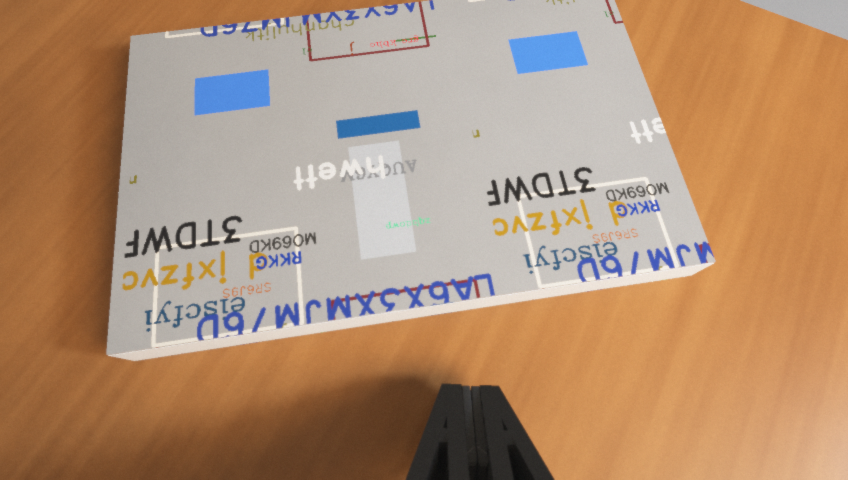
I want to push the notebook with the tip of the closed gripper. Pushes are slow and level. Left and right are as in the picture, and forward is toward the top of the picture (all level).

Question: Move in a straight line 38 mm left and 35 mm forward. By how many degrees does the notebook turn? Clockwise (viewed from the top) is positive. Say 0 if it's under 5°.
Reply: 16
